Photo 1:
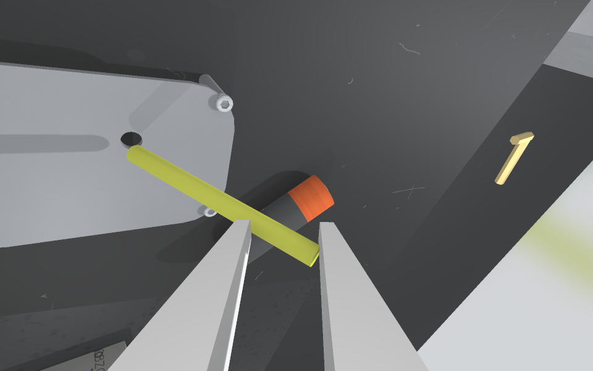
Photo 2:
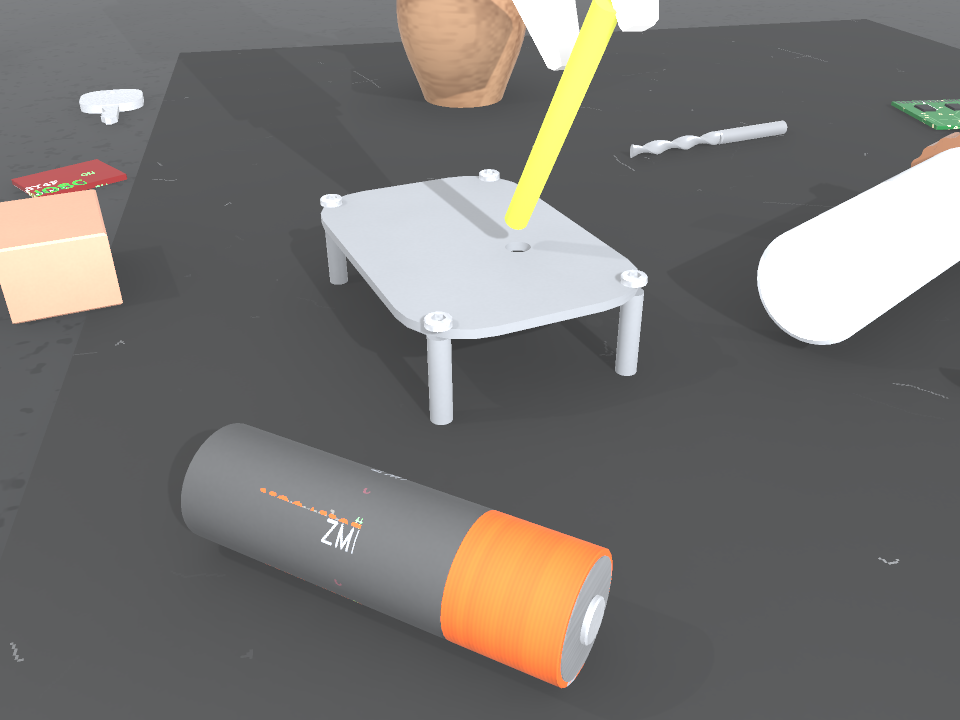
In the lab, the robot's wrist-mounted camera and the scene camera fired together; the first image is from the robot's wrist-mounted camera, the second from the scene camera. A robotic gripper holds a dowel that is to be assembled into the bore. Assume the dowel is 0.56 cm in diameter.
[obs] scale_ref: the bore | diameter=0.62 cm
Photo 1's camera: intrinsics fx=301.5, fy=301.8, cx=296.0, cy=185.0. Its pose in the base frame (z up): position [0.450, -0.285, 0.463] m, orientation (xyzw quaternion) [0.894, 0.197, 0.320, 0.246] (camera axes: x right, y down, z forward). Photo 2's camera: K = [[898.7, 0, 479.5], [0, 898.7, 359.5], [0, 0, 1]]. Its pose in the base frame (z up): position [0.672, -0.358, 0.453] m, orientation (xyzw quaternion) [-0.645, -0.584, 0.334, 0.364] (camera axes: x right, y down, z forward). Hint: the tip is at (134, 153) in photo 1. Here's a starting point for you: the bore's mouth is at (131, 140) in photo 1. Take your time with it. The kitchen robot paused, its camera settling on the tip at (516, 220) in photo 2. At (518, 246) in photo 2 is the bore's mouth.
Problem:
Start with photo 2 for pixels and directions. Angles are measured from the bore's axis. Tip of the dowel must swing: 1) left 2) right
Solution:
2
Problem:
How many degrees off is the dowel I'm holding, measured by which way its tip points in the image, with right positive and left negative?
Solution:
-15°
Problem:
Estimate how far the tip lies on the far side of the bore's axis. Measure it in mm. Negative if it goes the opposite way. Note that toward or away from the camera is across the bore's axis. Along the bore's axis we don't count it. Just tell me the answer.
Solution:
0
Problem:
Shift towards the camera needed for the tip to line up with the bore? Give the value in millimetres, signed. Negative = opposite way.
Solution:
0
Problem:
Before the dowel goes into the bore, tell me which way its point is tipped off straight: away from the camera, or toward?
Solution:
Away
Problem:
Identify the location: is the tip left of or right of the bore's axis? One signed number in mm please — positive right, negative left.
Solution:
-1
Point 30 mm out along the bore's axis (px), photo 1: (144, 196)
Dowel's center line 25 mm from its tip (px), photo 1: (197, 188)
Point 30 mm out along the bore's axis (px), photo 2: (520, 123)
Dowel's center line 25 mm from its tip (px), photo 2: (546, 148)
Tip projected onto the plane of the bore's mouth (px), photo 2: (515, 247)
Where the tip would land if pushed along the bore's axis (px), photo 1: (132, 142)
